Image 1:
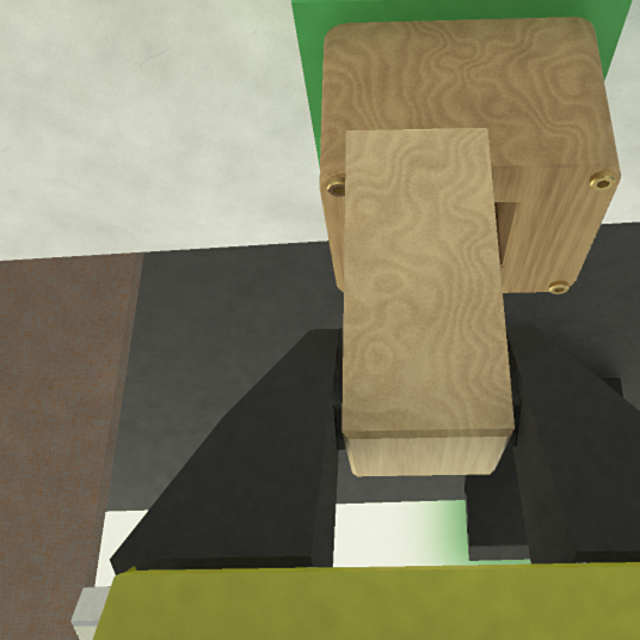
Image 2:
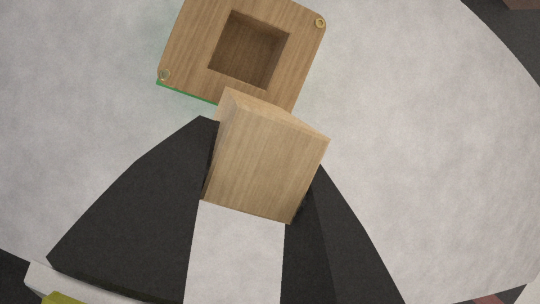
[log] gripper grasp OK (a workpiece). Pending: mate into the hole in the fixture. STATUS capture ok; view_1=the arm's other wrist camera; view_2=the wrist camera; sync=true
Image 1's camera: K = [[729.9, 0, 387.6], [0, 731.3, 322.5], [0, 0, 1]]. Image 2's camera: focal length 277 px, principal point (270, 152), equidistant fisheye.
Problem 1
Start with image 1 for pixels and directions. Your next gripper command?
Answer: Move the workpiece 9 mm to the right and 40 mm away from the viewer. Then guide it straight in.
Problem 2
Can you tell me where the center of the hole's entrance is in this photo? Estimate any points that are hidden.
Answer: (450, 238)
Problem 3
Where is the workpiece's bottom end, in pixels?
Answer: (415, 169)
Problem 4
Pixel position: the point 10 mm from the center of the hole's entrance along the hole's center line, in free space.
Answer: (452, 268)
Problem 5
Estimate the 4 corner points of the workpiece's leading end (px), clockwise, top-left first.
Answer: (351, 130), (481, 127), (470, 202), (358, 204)
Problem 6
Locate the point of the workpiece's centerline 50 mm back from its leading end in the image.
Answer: (421, 355)
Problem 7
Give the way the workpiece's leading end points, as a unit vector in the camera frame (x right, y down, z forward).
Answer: [-0.01, -0.91, 0.42]
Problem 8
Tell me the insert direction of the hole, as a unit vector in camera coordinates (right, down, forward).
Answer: [-0.01, -0.91, 0.42]
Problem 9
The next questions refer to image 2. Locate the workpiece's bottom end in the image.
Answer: (242, 123)
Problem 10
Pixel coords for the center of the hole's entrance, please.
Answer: (249, 49)
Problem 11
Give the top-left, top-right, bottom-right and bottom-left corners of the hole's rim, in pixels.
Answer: (231, 8), (290, 33), (266, 90), (206, 68)
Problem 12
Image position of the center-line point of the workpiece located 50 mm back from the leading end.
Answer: (255, 149)
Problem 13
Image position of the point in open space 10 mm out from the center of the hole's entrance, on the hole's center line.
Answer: (251, 48)
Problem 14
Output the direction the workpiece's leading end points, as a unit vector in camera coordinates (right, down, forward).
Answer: [-0.20, -0.29, 0.94]
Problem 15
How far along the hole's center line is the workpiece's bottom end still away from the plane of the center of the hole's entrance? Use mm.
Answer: 4 mm
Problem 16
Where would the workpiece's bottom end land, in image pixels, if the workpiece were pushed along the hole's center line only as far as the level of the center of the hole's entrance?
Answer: (241, 122)
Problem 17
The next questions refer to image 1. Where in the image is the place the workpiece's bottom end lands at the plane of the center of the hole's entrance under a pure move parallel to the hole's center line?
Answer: (414, 156)
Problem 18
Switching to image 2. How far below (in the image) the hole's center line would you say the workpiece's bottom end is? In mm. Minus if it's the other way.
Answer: 41
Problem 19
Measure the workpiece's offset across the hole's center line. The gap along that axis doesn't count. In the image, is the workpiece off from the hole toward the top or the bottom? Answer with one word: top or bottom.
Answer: bottom
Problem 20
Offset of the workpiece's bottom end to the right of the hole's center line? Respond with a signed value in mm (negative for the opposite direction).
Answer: -5
